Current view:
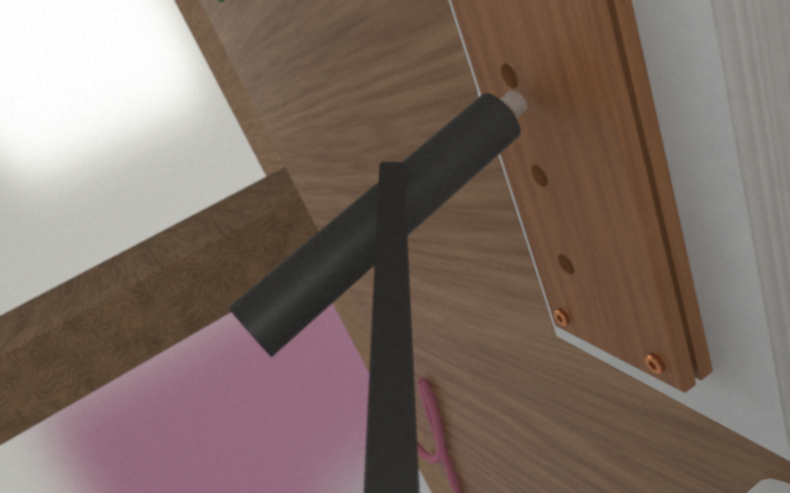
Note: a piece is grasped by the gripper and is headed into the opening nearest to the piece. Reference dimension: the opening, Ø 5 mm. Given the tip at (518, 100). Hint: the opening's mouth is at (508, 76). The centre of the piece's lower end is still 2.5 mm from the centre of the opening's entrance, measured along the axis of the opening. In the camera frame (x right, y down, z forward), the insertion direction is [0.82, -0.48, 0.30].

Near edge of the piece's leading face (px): (523, 97)
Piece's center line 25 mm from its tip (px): (421, 184)
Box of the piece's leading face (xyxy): [509, 89, 527, 110]
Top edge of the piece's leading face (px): (510, 90)
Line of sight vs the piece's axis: 64°
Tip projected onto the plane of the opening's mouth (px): (528, 94)
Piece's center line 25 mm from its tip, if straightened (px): (409, 160)
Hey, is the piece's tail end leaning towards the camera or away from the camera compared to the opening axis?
Away
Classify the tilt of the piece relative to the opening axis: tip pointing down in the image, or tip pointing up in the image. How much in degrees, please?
11° up
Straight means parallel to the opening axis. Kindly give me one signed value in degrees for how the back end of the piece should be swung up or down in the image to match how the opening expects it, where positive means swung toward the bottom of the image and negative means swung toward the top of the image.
-11°
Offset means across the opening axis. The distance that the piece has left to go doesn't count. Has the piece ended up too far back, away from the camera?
No
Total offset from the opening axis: 5.8 mm
